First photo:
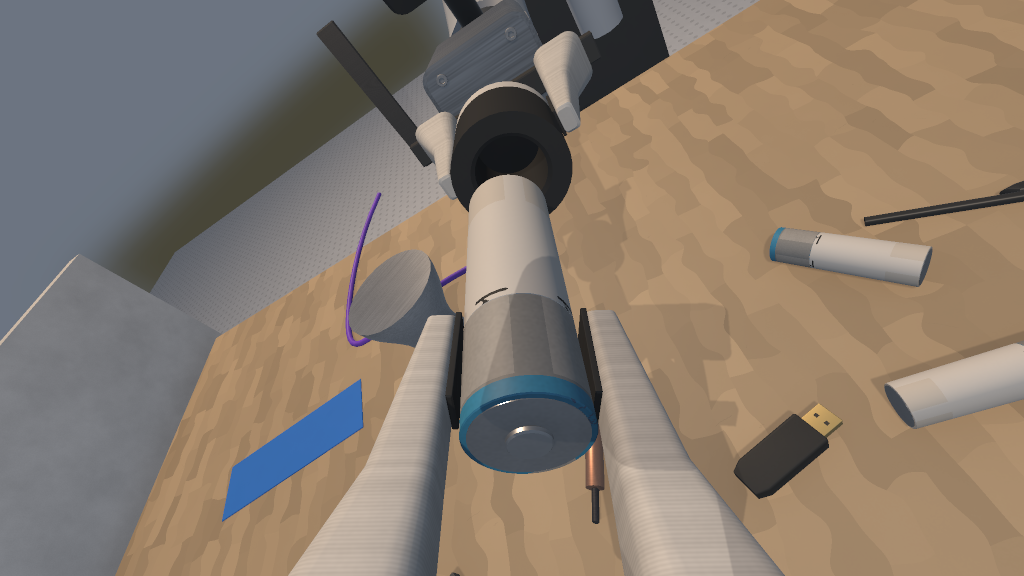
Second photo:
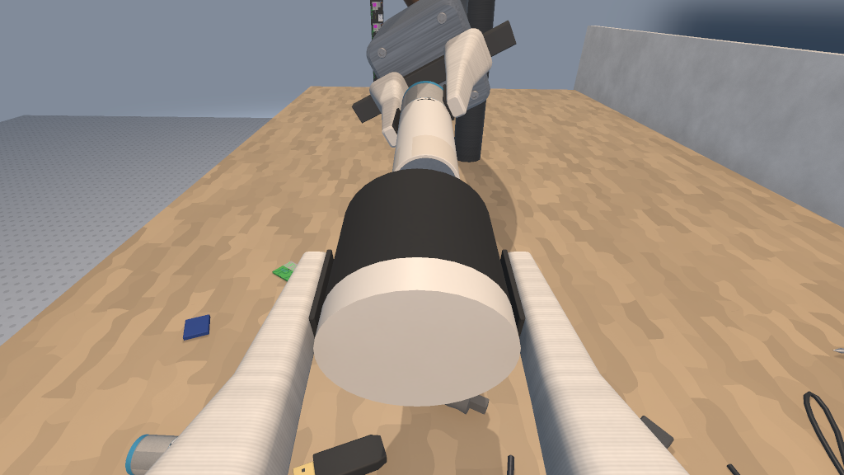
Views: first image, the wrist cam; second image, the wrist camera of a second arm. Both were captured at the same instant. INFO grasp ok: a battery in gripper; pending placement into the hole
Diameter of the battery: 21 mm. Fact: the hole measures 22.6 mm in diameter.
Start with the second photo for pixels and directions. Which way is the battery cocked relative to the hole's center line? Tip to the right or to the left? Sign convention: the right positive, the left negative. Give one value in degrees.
-1
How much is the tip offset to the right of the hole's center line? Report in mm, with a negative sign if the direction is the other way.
2.5
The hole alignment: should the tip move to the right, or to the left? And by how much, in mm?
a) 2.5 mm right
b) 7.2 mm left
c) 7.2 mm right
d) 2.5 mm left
d
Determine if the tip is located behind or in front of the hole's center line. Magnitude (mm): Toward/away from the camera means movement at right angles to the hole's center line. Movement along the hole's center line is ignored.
Behind, 0.1 mm
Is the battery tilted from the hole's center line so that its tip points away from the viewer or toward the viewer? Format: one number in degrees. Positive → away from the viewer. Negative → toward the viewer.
-2
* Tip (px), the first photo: (507, 210)
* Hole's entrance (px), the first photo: (511, 174)
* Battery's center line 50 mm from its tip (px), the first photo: (520, 343)
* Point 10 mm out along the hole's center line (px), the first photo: (513, 187)
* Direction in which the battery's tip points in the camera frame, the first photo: [-0.04, -0.62, 0.78]
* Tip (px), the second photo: (425, 186)
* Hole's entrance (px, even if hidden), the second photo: (417, 232)
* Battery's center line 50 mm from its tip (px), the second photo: (425, 122)
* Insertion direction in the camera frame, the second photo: [0.00, 0.65, -0.76]
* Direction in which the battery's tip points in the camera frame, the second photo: [-0.02, 0.63, -0.78]
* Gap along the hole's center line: 21.6 mm
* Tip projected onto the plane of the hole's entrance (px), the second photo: (426, 233)
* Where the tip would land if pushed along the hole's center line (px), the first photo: (504, 178)
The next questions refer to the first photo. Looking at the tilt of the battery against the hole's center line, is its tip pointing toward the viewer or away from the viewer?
Toward
